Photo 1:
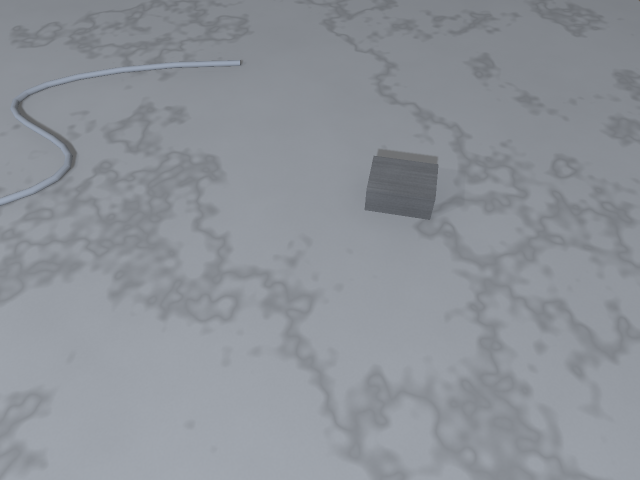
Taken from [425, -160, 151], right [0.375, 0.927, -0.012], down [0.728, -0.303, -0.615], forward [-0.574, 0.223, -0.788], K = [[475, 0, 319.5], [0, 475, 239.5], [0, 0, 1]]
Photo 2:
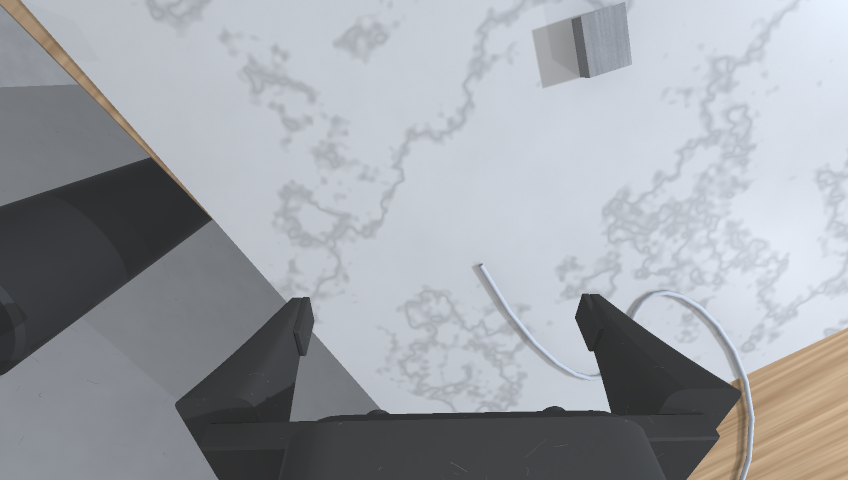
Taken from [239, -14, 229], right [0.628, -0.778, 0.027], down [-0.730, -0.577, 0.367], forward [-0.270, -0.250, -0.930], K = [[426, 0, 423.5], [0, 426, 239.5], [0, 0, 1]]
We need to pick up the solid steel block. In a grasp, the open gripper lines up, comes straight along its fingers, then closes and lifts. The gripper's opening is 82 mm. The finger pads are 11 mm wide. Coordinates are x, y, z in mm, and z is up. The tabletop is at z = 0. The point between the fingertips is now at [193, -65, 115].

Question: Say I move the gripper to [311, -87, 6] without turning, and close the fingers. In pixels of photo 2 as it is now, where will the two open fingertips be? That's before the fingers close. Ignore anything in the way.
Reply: [537, 47] and [705, 47]

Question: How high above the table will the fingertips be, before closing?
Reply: 6 mm

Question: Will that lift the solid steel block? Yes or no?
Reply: Yes
